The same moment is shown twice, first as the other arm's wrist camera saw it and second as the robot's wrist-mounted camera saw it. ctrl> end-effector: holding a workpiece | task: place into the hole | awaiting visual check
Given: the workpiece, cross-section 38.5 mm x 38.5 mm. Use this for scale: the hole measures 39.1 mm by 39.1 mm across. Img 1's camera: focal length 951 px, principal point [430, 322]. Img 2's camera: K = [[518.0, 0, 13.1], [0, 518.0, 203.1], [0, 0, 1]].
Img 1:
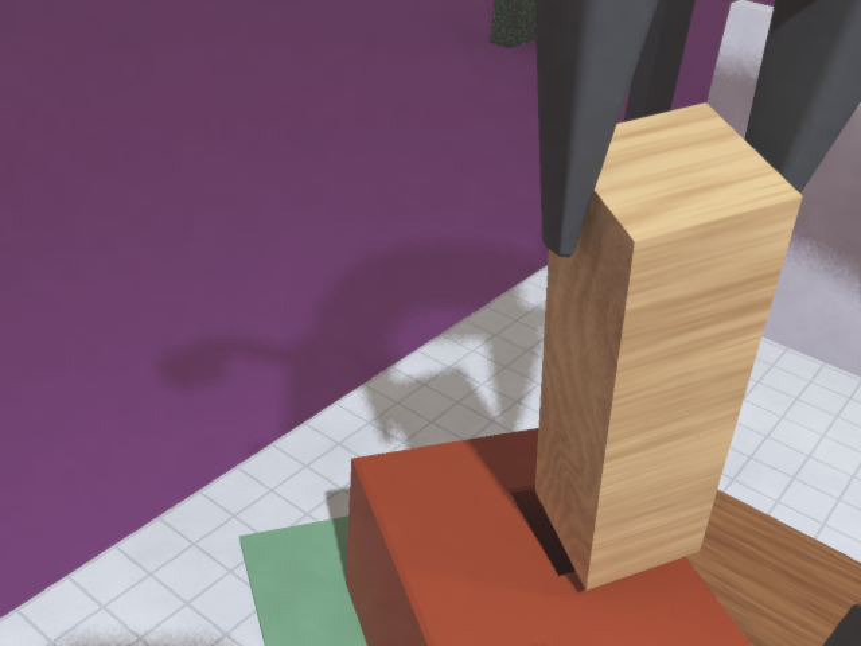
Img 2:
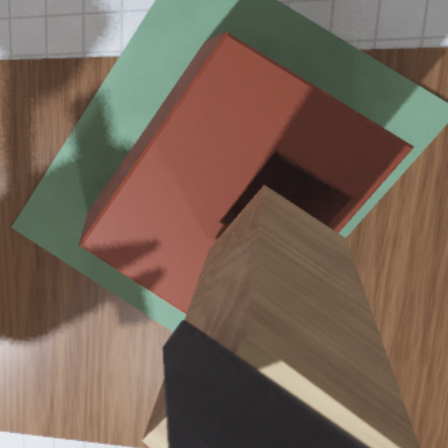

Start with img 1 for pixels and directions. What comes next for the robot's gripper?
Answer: Tilt the workpiece's rear end 3° right and 14° to the far side, pivoting on its leading end. Move the workpiece 9.0 mm left and 11.0 mm to the far side. Then slide it straight in.

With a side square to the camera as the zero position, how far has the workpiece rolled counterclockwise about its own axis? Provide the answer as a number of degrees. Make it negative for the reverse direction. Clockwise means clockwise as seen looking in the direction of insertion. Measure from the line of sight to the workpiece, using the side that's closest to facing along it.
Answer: 34
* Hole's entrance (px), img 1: [586, 519]
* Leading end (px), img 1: [614, 520]
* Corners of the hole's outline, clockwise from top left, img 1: [510, 490], [609, 472], [666, 550], [559, 573]
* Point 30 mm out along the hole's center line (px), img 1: [601, 451]
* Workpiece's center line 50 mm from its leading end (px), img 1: [631, 421]
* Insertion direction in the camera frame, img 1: [-0.08, 0.84, 0.54]
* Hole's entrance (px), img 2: [285, 210]
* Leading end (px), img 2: [273, 244]
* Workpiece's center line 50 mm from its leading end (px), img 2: [272, 289]
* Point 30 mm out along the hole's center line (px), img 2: [306, 228]
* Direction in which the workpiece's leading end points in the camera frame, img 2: [0.44, -0.26, 0.86]
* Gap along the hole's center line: 13.2 mm
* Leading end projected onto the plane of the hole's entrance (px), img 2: [265, 235]
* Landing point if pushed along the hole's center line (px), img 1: [607, 549]
